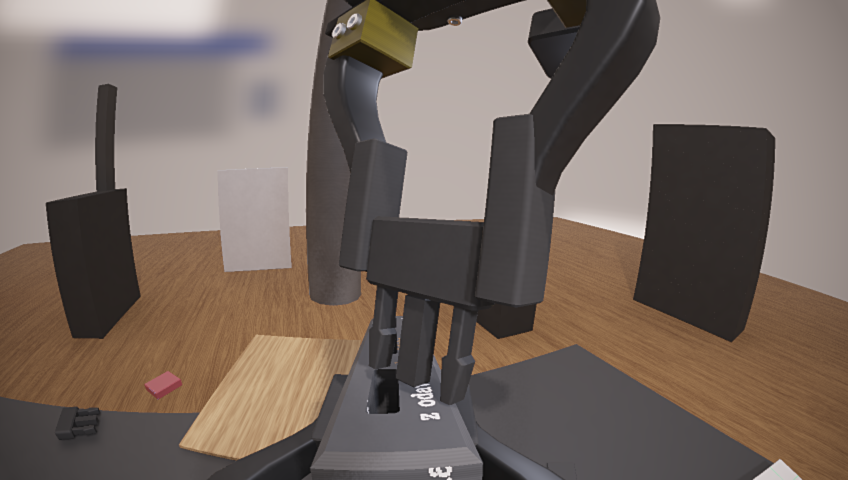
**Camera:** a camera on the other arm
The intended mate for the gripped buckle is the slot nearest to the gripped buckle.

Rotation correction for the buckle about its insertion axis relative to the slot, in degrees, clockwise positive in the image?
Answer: +43

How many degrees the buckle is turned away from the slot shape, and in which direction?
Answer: 43° counterclockwise

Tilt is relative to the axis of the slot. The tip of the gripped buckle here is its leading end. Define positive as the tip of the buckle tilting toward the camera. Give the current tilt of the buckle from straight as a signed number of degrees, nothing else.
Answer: -4

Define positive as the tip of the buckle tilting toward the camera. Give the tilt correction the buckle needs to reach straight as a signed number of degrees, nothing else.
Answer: 4

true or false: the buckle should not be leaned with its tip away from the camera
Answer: true

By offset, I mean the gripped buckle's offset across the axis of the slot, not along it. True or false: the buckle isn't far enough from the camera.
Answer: True

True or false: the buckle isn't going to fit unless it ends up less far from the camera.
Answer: False

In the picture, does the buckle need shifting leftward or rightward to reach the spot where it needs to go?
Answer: It needs shifting leftward.

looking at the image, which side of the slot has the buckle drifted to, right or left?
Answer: right

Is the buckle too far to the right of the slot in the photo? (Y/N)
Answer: Y

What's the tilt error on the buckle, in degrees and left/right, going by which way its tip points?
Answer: 8° left
